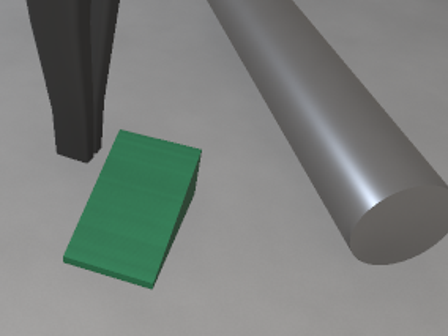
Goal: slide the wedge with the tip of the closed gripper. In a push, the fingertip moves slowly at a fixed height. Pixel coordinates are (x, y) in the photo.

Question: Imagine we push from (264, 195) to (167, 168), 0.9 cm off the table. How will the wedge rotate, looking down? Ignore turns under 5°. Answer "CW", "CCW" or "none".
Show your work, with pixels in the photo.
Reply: In the photo, it goes mostly left.
The center of mass is at (140, 199).
The push's line passes above the center of mass.
Pushing left, above the center of mass, turns it counterclockwise.
Answer: CCW
